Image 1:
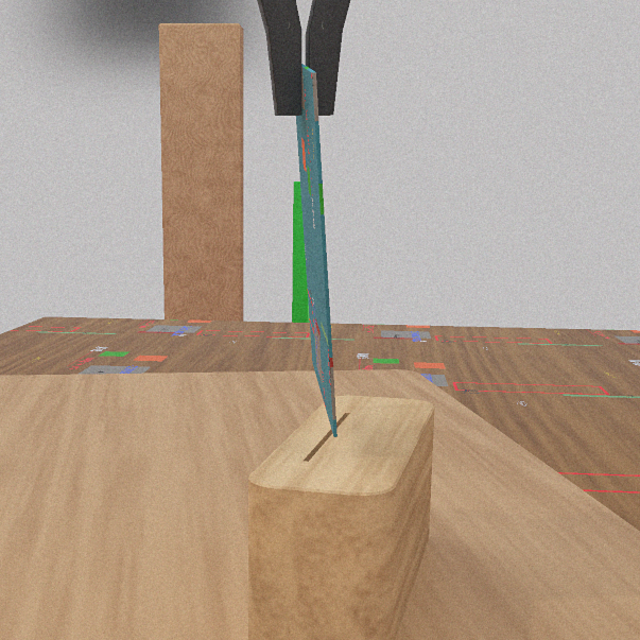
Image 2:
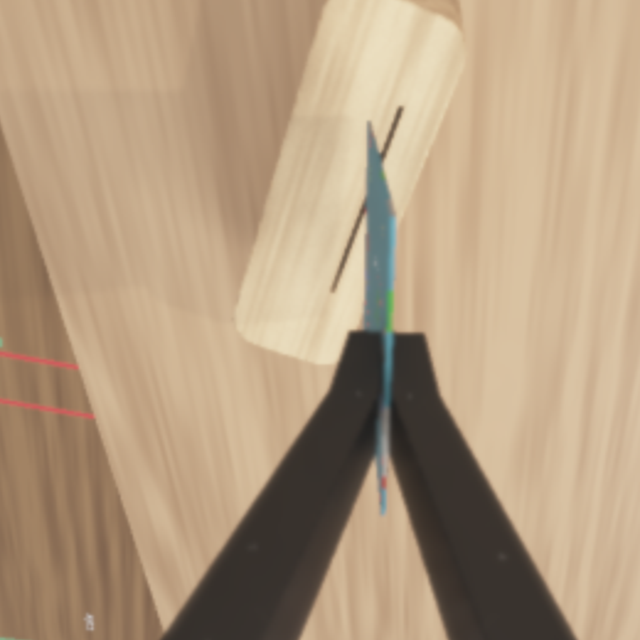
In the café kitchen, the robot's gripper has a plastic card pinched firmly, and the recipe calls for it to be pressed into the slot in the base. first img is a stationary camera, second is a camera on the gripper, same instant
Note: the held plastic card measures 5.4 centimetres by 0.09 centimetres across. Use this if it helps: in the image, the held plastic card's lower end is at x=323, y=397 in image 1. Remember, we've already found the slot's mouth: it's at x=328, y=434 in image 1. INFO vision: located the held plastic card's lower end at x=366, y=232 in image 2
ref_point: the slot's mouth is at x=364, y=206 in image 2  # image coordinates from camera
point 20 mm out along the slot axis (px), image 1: x=330, y=362
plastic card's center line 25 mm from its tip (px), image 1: x=318, y=309
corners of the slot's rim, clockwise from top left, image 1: x=344, y=413, x=349, y=413, x=309, y=460, x=303, y=460
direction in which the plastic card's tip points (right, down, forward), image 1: [0.07, 0.92, 0.39]
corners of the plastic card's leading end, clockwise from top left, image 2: x=366, y=126, x=370, y=126, x=366, y=327, x=363, y=327
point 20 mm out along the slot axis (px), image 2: x=359, y=240
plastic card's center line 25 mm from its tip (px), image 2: x=371, y=264
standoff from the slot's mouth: 10.0 mm
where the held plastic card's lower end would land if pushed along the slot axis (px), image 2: x=368, y=216
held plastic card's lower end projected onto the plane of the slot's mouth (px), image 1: x=323, y=432

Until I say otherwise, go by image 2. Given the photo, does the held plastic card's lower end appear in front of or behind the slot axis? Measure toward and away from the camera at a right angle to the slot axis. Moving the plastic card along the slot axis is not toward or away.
behind

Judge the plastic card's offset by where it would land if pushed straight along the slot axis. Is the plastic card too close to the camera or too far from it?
Too far

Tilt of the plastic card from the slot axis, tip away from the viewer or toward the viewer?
away

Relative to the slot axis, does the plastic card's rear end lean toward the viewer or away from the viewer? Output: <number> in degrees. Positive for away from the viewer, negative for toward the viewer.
-10

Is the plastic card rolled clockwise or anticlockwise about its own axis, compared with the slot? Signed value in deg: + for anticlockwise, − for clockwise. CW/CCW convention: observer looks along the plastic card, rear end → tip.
+18

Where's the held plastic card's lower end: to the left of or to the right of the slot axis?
right

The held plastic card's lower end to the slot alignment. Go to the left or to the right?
left

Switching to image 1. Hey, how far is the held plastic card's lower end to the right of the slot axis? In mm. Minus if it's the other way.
-1.6

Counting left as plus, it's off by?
1.6 mm
